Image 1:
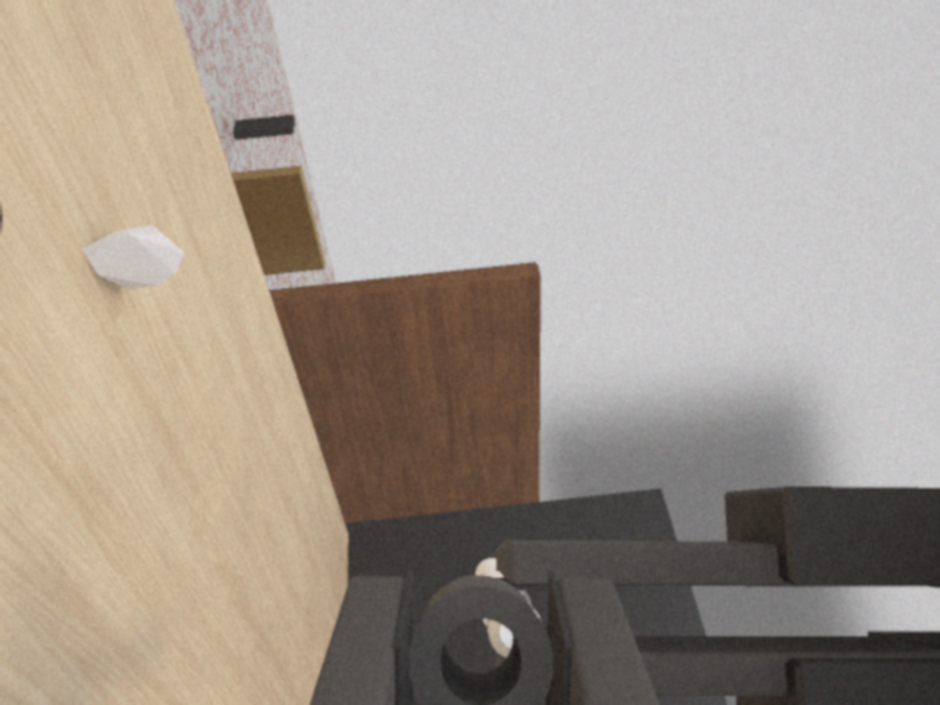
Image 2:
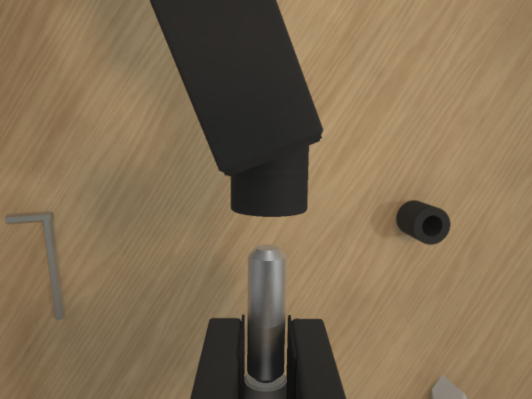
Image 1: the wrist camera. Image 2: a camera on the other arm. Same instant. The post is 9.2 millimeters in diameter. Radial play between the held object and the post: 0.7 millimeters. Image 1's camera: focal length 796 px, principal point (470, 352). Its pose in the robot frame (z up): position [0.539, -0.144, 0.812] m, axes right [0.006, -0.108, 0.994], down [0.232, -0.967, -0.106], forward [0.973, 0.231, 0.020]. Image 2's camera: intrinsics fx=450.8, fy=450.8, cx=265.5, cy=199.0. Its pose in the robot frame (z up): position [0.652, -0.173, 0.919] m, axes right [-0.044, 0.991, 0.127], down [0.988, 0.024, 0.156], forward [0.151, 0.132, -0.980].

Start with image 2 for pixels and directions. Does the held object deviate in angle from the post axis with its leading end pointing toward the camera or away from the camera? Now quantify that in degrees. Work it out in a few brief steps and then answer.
If it were straight, the held object would be seen about 79° from end-on
It's seen about 79° from end-on
Its rear end leans 79 - 79 = 0°
Answer: 0 degrees
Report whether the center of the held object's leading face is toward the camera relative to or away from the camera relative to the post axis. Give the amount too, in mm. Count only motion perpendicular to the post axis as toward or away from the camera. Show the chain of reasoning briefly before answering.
Leading end at (268, 209), post at (267, 247)
Gap along the axis ≈ 7.9 mm
Pushed straight on, it lands at (268, 240)
Its miss has a component of 6.9 px away from the camera
Scale that way ≈ 1.07 px/mm
Offset = 6.9 / 1.07 = 6.4 mm
Answer: away, 6.4 mm
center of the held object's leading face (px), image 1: (478, 636)
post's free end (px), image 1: (516, 632)
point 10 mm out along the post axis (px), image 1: (520, 641)
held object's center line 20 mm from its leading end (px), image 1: (480, 659)
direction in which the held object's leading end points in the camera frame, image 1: [-0.01, 0.20, 0.98]
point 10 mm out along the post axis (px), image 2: (268, 205)
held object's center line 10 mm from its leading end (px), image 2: (269, 168)
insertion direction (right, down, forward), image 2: [-0.01, 0.99, 0.16]
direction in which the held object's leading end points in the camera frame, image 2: [-0.01, 0.99, 0.16]
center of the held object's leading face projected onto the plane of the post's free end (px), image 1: (477, 629)
